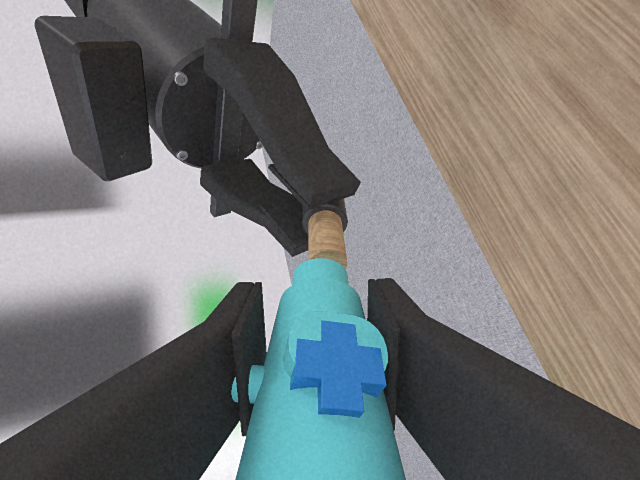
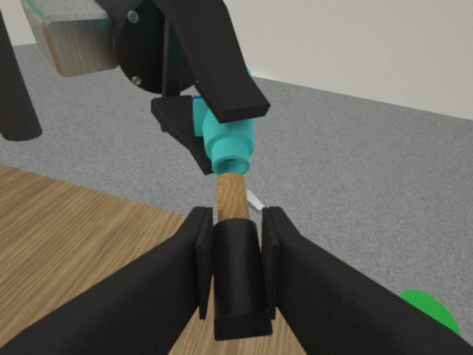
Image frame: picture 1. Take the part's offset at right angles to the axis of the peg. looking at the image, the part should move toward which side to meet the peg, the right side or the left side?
the right side
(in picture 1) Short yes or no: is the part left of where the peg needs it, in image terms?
Yes
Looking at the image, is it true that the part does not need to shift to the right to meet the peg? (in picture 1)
No
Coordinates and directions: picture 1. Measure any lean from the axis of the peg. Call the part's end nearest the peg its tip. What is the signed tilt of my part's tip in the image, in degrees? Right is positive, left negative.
2°
